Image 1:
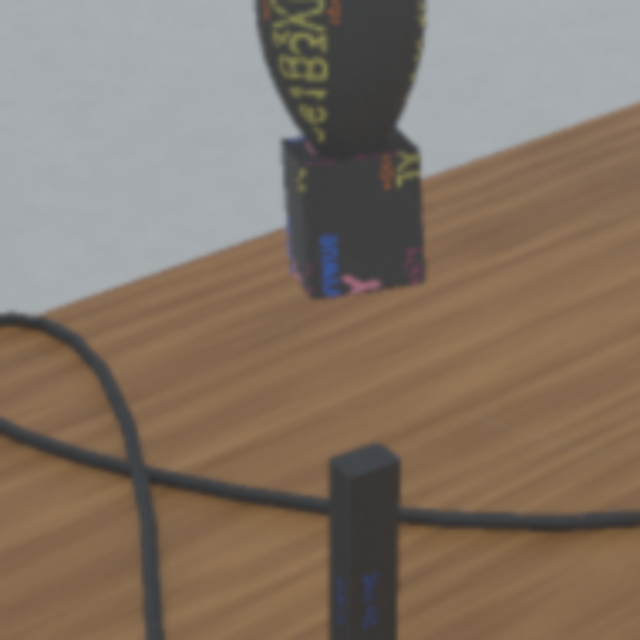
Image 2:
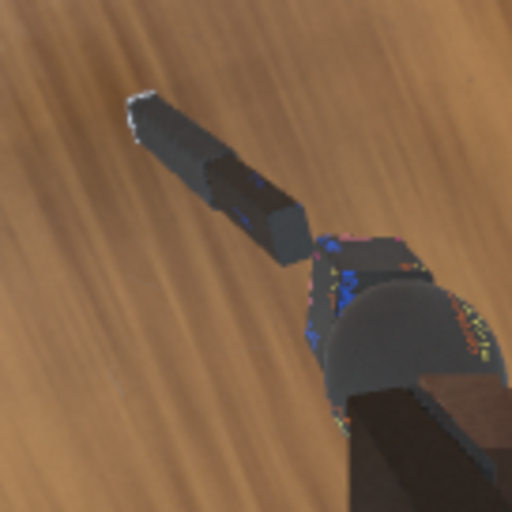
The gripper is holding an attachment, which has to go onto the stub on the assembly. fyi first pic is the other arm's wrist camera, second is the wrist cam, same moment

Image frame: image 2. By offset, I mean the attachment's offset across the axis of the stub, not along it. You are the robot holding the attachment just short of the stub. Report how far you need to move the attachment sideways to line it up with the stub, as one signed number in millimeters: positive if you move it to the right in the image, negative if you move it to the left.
-1 mm
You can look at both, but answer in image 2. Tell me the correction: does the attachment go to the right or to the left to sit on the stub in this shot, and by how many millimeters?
To the left, 1 millimeter
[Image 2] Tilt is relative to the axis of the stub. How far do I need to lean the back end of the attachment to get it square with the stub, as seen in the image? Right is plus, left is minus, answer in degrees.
5.6°
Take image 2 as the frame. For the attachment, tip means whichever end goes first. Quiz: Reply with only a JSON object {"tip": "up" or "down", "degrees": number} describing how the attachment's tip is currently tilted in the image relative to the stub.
{"tip": "up", "degrees": 2.1}
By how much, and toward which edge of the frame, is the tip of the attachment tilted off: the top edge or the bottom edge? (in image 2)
2.1° toward the top edge
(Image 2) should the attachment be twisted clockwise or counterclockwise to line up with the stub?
counterclockwise
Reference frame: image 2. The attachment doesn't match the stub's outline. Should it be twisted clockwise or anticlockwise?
anticlockwise
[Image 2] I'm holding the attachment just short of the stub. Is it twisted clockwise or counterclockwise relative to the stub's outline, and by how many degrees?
Clockwise, 19.0 degrees.
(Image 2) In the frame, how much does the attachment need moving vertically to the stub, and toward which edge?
2 mm, toward the top edge
